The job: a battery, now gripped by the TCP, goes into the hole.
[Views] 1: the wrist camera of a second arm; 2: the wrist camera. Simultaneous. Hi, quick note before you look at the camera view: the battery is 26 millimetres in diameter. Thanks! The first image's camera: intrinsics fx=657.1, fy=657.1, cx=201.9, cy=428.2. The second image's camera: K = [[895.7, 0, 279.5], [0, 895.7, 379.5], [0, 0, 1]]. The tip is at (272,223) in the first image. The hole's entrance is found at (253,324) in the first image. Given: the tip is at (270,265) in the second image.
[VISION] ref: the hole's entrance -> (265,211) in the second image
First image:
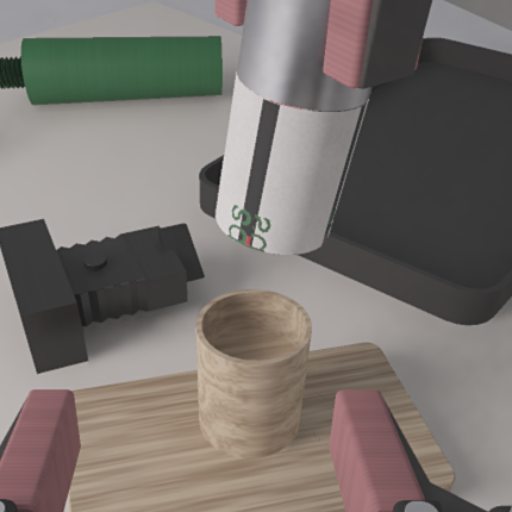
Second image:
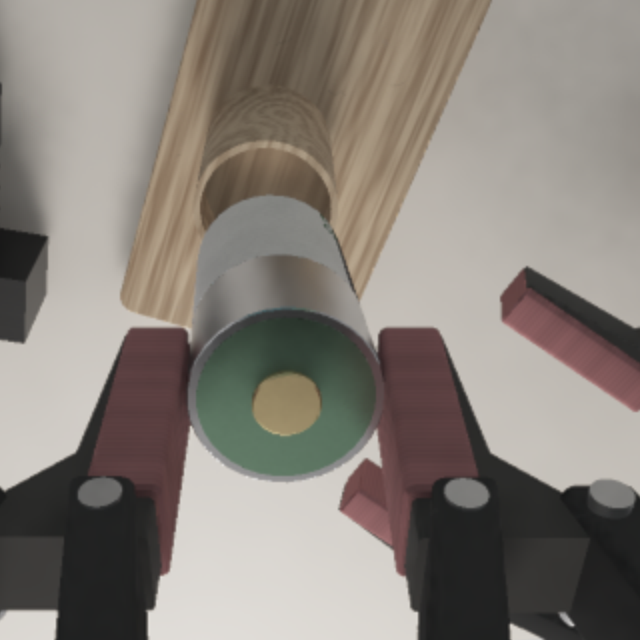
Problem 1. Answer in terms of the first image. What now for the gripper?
Swing the battery's rear end 8° to the left, pivoting on its tip. Move the battery 3.0 mm to the left. Then slide it straight in.
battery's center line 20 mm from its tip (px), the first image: (291,135)
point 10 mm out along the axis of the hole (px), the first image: (255,293)
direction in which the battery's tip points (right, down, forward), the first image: [-0.12, 0.67, 0.74]
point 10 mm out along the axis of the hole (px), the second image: (264,232)
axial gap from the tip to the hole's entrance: 29.3 mm
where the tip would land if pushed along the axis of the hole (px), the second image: (272,199)
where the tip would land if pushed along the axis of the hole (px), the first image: (265,324)
